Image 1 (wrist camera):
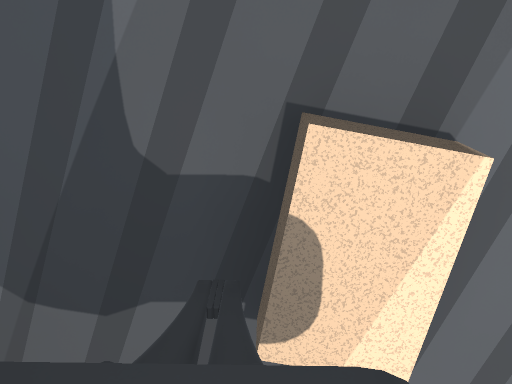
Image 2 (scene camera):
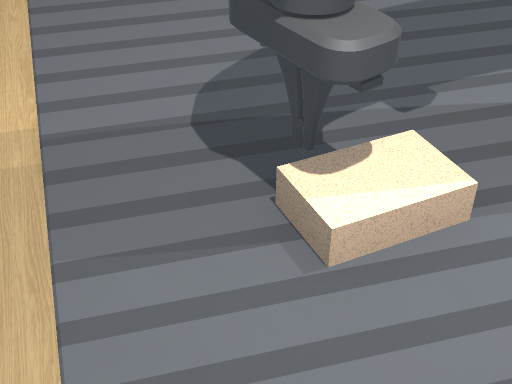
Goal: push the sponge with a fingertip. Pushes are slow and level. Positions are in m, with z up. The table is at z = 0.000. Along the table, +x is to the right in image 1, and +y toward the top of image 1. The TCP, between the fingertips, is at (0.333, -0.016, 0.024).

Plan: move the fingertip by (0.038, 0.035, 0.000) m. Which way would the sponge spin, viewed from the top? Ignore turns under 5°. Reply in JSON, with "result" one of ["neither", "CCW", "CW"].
{"result": "CW"}

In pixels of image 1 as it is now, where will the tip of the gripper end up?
(316, 204)

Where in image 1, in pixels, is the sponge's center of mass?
(355, 251)

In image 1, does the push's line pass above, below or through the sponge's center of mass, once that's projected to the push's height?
Above it
